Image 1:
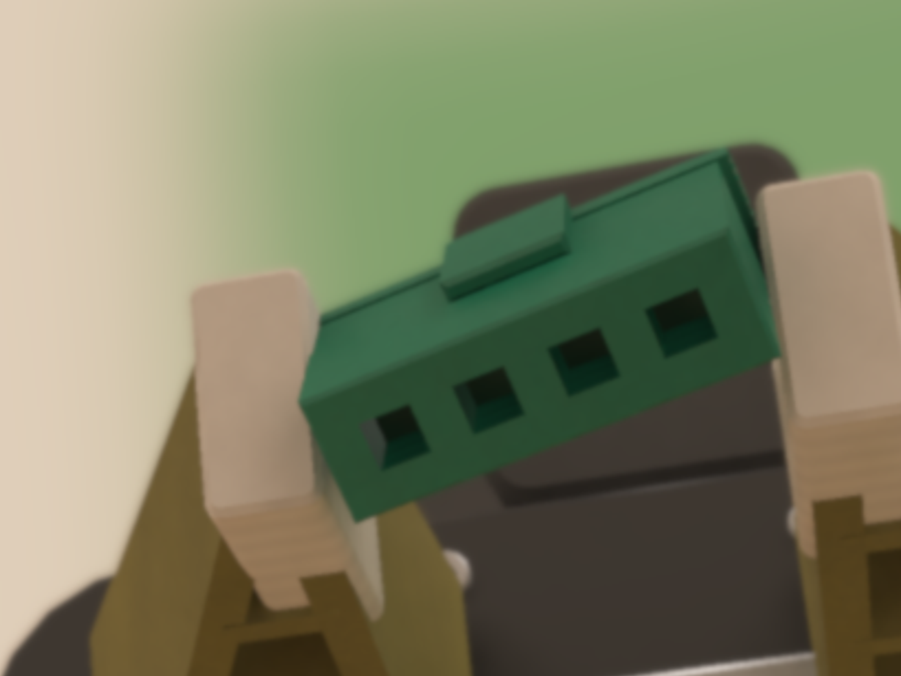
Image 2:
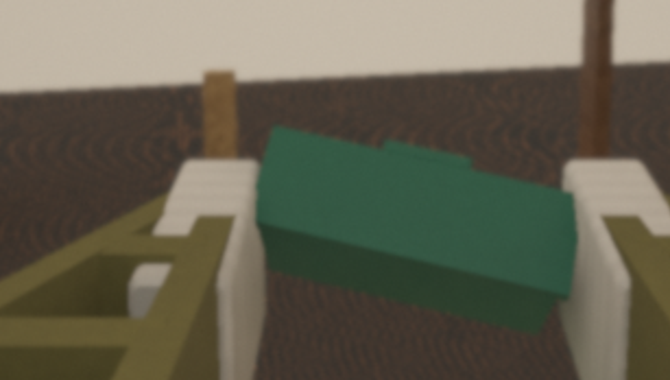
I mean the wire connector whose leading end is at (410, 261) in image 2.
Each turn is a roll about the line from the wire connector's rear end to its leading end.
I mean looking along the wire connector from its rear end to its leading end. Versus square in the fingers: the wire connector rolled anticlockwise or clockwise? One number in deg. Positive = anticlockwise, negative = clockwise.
-13.4

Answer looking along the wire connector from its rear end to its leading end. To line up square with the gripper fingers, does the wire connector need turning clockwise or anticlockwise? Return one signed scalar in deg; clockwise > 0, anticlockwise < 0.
-13.4

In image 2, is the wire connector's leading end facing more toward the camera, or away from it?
Away

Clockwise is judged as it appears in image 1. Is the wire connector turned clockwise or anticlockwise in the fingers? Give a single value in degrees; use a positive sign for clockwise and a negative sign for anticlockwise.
-13.4

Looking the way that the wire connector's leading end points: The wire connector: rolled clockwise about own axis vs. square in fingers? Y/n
Yes
